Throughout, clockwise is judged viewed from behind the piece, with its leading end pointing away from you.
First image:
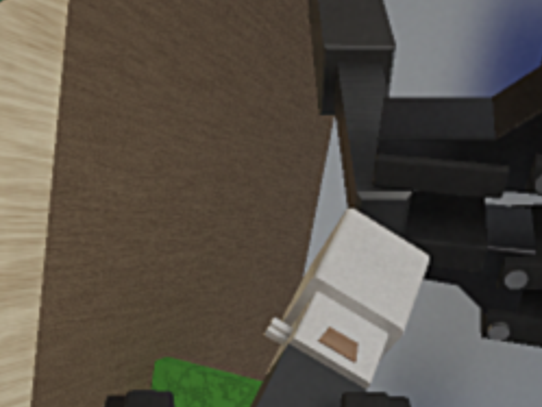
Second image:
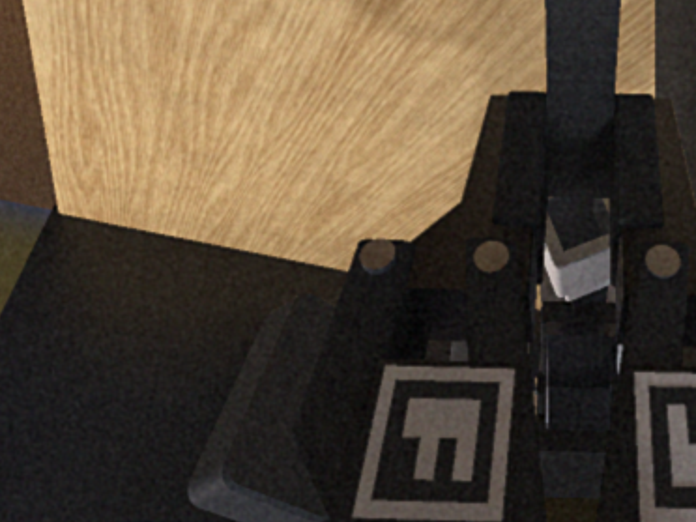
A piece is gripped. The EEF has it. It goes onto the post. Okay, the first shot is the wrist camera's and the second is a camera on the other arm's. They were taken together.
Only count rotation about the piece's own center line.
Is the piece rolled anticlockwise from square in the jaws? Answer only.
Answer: No
